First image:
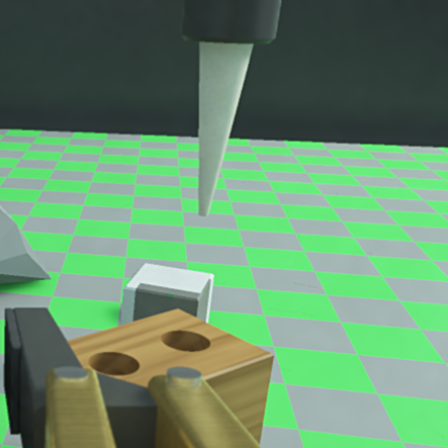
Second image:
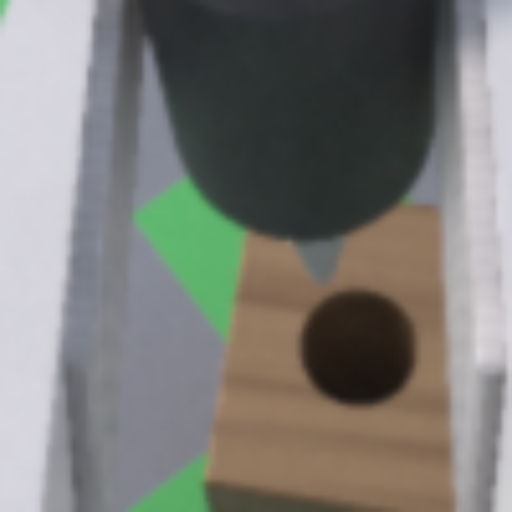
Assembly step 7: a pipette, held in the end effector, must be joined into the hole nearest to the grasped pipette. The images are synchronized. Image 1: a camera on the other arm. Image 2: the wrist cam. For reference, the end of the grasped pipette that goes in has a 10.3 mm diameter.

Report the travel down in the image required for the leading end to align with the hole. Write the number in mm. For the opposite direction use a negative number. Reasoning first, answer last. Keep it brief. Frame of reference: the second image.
Leading end at (322, 271), hole at (358, 347)
Gap along the axis ≈ 28.7 mm
Pushed straight in, it lands at (322, 362)
Its miss has a component of 14.3 px down in the image
Scale that way ≈ 10.88 px/mm
Offset = 14.3 / 10.88 = 1.3 mm
Final answer: -1.3
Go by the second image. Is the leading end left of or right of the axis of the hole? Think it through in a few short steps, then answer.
Leading end at (322, 271), hole at (358, 347)
Gap along the axis ≈ 28.7 mm
Pushed straight in, it lands at (322, 362)
Its miss has a component of 36.2 px left
Scale that way ≈ 10.96 px/mm
Offset = 36.2 / 10.96 = 3.3 mm
Final answer: left
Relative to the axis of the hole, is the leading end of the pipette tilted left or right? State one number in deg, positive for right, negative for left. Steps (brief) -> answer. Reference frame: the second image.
Leading end at (322, 271)
50 mm back along its center line: (295, 45)
If it were straight, that would be at (321, 46)
The difference has a component of 25.5 px left
At about 15.64 px/mm, that's 25.5 / 15.64 = 1.6 mm
Its tail end leans asin(1.6 / 50) = 2° that way, so its leading end points right
Final answer: 2
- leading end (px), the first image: (202, 215)
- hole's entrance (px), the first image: (185, 340)
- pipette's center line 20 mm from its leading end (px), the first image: (215, 122)
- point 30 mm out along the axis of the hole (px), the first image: (200, 213)
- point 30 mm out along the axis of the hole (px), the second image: (362, 250)
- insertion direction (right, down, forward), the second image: [0.04, 0.46, 0.88]
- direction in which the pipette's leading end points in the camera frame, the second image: [0.07, 0.47, 0.88]
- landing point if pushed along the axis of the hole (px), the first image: (189, 334)
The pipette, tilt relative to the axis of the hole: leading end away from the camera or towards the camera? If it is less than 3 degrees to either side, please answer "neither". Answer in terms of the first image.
neither
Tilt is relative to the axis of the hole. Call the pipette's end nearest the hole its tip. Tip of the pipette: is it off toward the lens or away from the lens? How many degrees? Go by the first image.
Toward the lens, 2°
